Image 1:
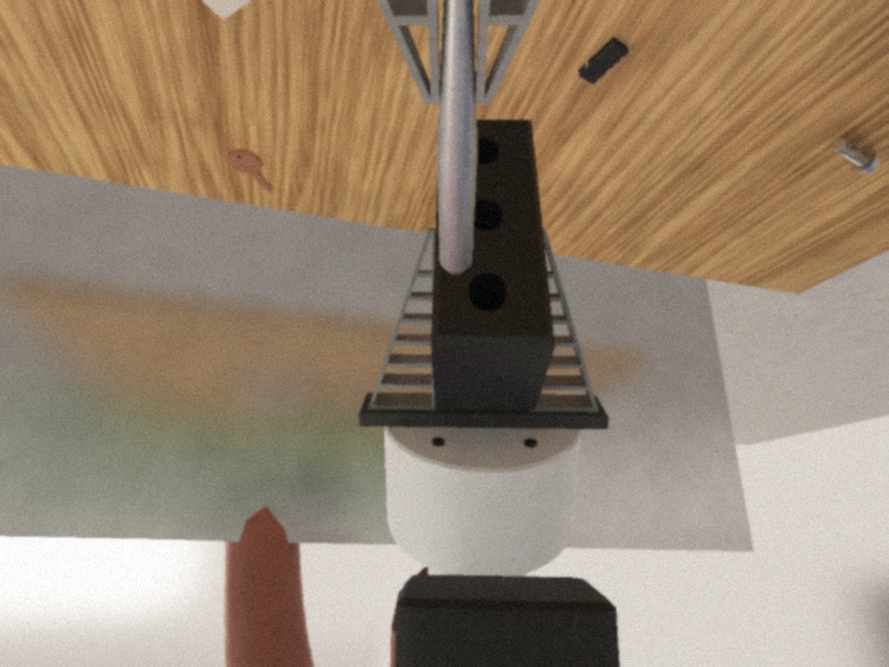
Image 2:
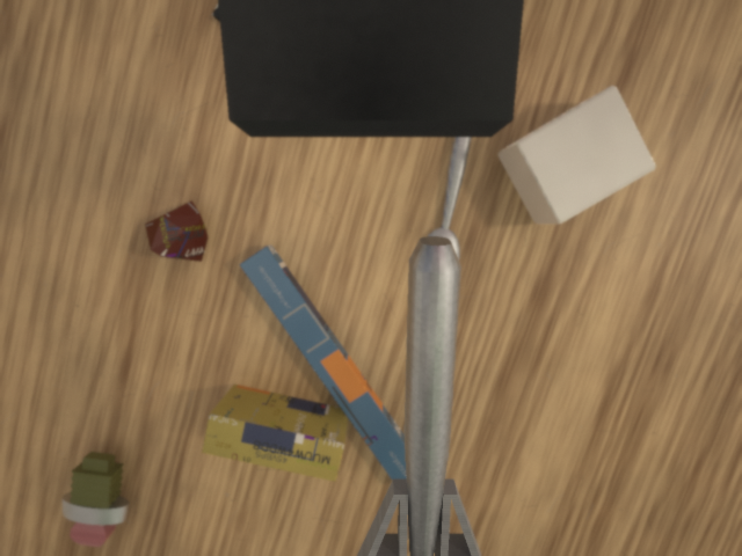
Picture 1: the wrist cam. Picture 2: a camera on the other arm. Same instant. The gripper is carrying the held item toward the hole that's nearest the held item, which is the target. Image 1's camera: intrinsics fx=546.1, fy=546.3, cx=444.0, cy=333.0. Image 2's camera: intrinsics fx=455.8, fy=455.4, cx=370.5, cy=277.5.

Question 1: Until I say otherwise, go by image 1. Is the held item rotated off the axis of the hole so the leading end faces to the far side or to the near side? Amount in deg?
0 degrees
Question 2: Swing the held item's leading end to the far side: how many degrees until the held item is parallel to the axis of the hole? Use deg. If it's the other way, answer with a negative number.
0
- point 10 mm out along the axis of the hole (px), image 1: [489, 271]
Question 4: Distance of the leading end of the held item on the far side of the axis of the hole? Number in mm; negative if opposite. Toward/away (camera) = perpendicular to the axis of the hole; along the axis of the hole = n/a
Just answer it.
-4
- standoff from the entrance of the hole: 17 mm
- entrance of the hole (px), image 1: [487, 291]
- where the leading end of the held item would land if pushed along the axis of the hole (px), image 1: [455, 300]
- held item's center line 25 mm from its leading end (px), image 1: [456, 198]
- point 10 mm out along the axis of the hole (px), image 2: [378, 195]
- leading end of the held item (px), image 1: [455, 264]
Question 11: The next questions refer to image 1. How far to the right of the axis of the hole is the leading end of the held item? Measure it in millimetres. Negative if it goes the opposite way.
-10
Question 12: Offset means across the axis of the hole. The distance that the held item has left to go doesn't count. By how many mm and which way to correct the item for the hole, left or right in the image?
10 mm right
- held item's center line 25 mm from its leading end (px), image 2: [429, 369]
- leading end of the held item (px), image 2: [435, 240]
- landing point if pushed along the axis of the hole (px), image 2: [440, 136]
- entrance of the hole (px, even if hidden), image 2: [378, 135]
